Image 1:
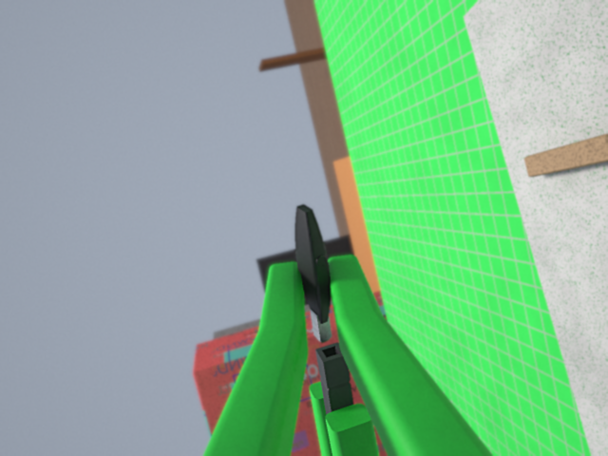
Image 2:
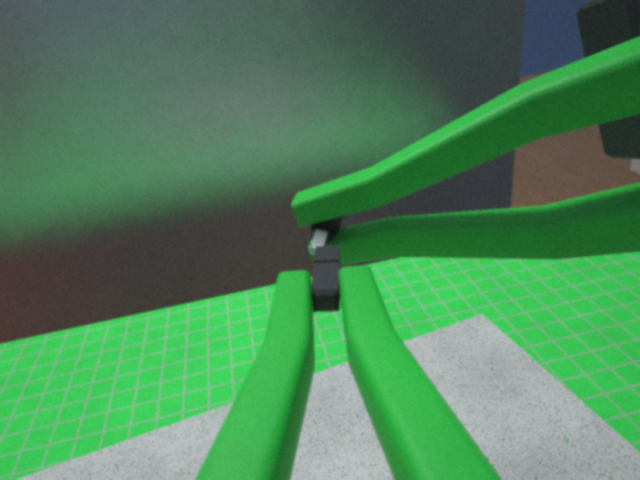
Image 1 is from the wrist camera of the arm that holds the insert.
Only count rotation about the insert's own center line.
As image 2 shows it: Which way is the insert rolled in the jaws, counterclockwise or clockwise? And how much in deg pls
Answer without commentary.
26.2° clockwise
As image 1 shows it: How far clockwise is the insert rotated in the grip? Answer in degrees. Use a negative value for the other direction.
-26.2
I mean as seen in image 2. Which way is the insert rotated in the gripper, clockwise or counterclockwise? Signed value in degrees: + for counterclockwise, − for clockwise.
-26.2
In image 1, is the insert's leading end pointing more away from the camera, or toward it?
Away
